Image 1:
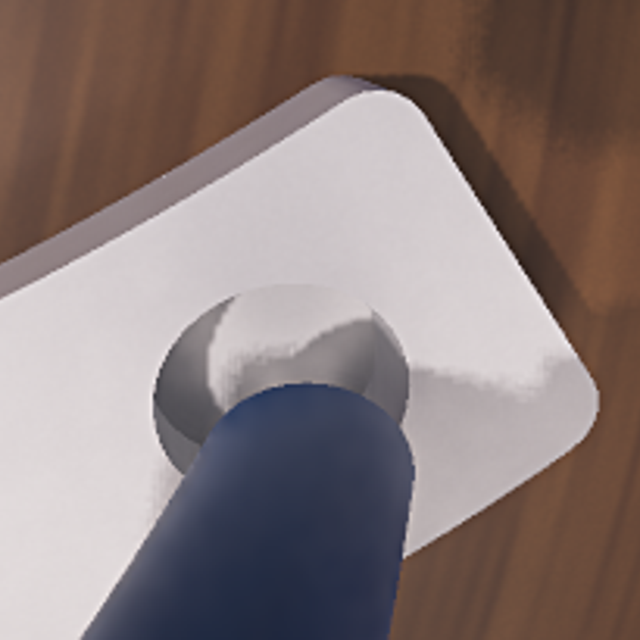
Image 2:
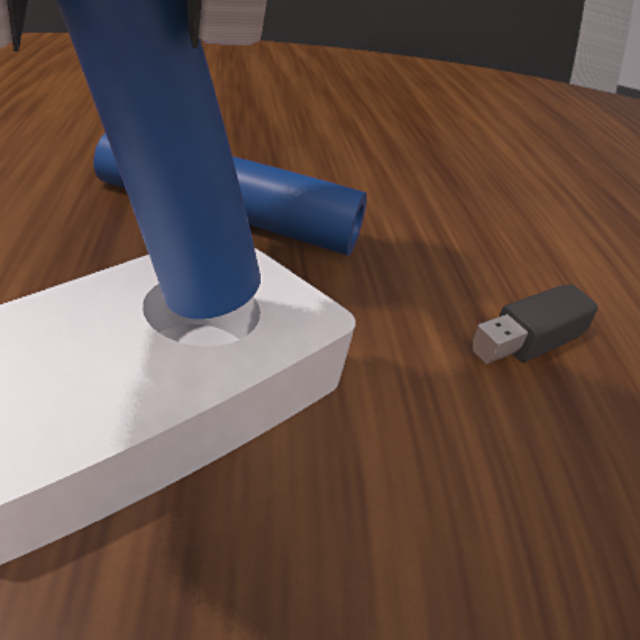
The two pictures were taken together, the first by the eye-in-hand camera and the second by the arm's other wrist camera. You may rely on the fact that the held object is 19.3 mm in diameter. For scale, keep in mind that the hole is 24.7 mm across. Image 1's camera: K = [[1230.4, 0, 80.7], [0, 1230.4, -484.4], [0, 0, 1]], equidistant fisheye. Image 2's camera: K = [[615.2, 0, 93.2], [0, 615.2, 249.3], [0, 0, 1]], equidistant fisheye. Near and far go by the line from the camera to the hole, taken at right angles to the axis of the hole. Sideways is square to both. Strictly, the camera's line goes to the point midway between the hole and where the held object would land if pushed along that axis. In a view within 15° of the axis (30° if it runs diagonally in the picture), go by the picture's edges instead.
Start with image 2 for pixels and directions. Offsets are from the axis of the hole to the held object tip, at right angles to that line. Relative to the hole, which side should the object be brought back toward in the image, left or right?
Left
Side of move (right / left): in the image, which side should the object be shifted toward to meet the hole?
Left
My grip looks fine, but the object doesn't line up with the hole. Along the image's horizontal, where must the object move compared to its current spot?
To the left of it.
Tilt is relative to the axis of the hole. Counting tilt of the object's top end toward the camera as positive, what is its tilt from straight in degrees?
4.2°
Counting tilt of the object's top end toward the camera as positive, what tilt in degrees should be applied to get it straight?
-4.2°
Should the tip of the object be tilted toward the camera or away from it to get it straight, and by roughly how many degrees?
Toward the camera, 4.2°
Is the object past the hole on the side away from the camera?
No
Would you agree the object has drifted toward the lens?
Yes
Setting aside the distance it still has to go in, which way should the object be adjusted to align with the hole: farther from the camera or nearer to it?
Farther
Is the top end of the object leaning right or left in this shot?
Left.
